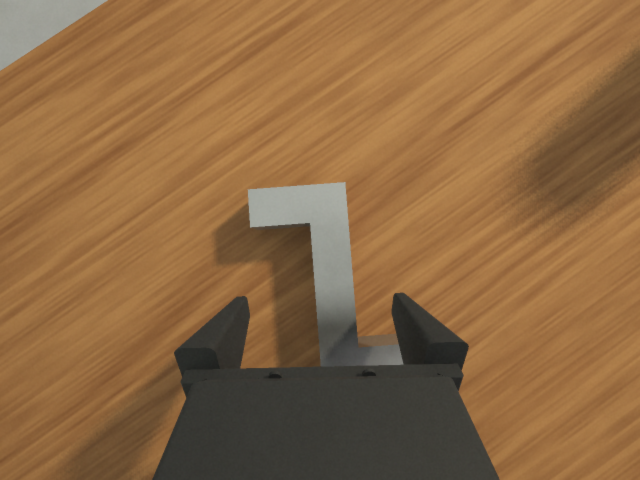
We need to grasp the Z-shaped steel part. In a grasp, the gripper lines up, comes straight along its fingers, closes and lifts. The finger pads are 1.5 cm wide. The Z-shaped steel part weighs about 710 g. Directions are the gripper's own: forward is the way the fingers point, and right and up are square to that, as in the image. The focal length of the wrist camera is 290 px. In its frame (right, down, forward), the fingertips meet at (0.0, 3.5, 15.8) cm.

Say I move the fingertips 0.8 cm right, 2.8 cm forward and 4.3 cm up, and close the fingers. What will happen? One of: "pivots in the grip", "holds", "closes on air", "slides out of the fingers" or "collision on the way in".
closes on air
